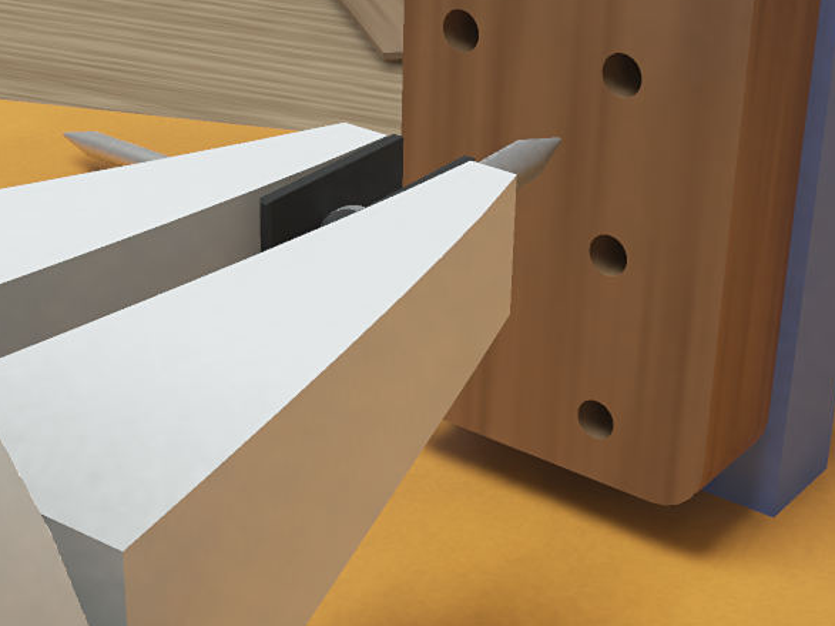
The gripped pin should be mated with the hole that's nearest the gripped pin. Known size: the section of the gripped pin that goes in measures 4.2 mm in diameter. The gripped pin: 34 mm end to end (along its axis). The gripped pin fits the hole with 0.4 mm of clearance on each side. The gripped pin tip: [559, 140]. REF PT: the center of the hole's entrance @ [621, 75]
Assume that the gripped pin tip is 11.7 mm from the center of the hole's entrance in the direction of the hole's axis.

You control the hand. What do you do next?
Move the gripped pin 3 mm toward the top of the picture and 2 mm toward the viewer. Then push it straight in.
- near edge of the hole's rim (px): [639, 66]
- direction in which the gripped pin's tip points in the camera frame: [0.52, -0.38, 0.76]
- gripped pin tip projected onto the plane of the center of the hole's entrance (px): [619, 109]
